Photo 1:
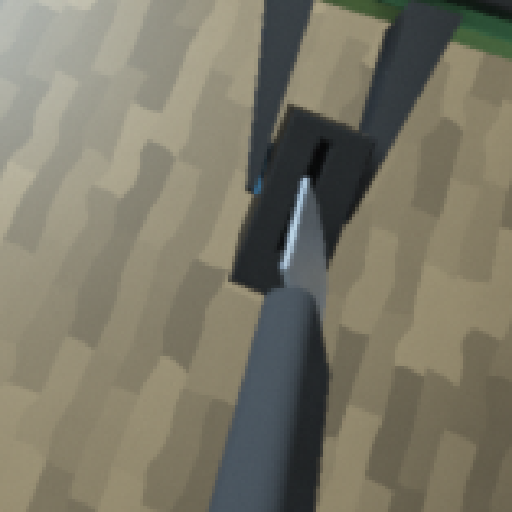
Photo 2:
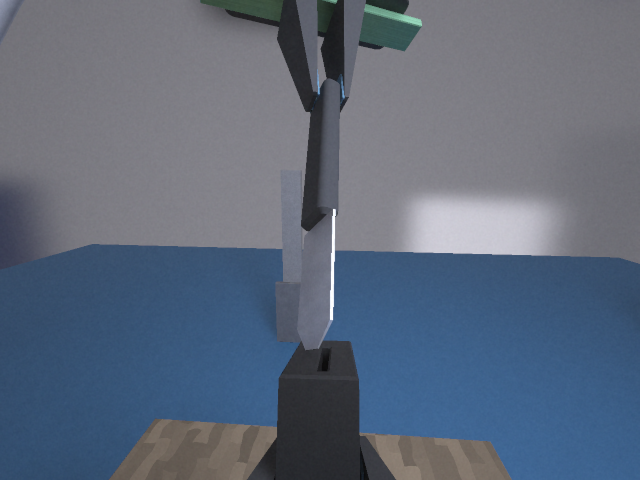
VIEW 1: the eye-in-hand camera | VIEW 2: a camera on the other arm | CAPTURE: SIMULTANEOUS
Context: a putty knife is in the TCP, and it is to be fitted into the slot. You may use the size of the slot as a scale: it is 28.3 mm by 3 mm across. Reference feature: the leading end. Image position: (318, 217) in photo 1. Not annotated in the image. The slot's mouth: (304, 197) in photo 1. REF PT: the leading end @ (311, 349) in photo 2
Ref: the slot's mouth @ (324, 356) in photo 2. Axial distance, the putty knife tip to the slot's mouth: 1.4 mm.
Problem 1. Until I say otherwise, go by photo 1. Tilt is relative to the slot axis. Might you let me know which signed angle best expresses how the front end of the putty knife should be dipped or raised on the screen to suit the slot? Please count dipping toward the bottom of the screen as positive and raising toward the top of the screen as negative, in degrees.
+17°
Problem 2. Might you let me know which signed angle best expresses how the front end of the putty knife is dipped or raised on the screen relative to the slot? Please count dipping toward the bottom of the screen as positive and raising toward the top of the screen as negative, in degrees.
-17°
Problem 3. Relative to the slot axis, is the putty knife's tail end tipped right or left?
left
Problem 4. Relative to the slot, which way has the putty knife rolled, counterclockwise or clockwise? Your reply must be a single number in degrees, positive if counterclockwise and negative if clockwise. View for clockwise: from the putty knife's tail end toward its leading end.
30
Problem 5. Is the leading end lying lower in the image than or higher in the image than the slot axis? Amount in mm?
4.5 mm lower
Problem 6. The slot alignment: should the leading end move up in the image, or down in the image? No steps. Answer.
up
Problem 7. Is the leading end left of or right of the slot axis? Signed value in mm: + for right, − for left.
3.1
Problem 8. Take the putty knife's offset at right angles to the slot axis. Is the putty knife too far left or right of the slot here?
right
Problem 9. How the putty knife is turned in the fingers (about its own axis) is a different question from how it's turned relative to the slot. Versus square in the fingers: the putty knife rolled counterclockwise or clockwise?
counterclockwise
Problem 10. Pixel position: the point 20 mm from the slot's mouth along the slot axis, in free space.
(308, 209)
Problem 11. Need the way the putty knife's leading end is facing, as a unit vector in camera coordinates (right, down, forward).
[0.18, -0.24, 0.95]
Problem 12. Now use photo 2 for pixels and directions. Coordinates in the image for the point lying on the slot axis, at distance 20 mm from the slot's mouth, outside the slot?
(324, 294)
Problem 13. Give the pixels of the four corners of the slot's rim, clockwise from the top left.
(322, 346), (330, 346), (327, 370), (316, 370)
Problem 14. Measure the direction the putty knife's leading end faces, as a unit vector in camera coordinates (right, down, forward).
[-0.04, 0.89, -0.46]
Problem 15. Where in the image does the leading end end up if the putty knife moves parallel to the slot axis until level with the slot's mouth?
(311, 353)
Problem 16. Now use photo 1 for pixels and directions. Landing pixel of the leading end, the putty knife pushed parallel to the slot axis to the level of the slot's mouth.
(318, 216)
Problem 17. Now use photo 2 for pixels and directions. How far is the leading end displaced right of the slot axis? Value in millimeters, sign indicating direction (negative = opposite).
-4.2
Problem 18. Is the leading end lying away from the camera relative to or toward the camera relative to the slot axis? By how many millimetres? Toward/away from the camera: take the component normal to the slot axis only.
3.4 mm away
